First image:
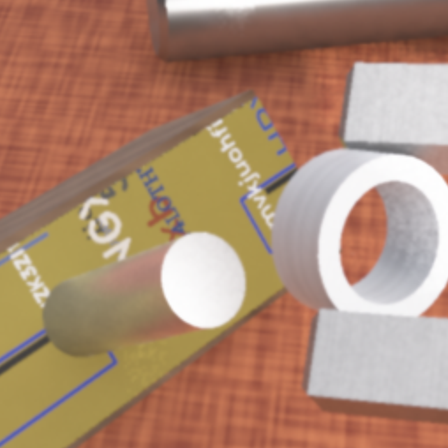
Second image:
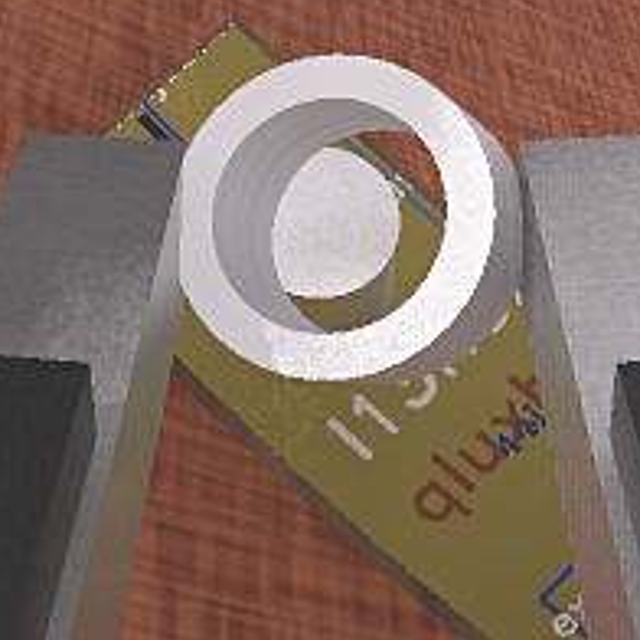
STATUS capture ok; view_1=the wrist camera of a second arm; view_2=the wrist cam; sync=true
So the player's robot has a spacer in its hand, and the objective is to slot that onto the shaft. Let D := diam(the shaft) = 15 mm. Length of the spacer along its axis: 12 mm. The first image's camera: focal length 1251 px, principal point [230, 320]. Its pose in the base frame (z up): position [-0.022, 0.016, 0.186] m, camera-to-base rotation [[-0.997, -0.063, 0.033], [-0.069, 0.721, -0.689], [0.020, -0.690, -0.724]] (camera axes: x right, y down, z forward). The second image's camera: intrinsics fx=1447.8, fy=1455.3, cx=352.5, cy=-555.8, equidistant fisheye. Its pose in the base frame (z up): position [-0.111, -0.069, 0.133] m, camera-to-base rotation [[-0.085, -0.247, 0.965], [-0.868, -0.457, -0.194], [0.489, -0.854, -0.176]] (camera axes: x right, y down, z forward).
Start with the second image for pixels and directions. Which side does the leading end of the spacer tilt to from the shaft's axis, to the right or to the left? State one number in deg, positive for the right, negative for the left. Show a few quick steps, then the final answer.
Leading end at [377, 235]
10 mm back along its center line: [335, 218]
If it were straight, that would be at [379, 207]
The difference has a component of 44.3 px to the left
At about 14.48 px/mm, that's 44.3 / 14.48 = 3.1 mm
Its tail end leans asin(3.1 / 10) = 18° that way, so its leading end points to the right
Answer: 18

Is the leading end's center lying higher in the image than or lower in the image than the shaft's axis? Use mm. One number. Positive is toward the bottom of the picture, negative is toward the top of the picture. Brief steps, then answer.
Leading end at [377, 235], shaft at [319, 221]
Gap along the axis ≈ 25.3 mm
Pushed straight on, it lands at [374, 289]
Its miss has a component of 68.0 px toward the bottom of the picture
Scale that way ≈ 10.22 px/mm
Offset = 68.0 / 10.22 = 6.7 mm
Answer: 6.7

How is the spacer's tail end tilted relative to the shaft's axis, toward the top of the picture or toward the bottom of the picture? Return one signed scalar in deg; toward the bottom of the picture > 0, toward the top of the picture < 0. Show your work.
Leading end at [377, 235]
10 mm back along its center line: [335, 218]
If it were straight, that would be at [379, 207]
The difference has a component of 9.3 px toward the bottom of the picture
At about 13.56 px/mm, that's 9.3 / 13.56 = 0.7 mm
Its tail end leans asin(0.7 / 10) = 4° that way, so its leading end points toward the top of the picture
Answer: 4
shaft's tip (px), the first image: [204, 279]
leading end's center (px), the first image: [339, 231]
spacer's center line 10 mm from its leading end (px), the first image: [382, 241]
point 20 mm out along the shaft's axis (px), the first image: [275, 258]
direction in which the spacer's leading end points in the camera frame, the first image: [-0.50, -0.19, 0.84]
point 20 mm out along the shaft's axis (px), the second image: [313, 170]
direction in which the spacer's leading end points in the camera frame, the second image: [0.31, 0.59, 0.74]
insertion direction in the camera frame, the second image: [0.00, 0.68, 0.73]
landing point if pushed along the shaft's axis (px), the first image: [245, 260]
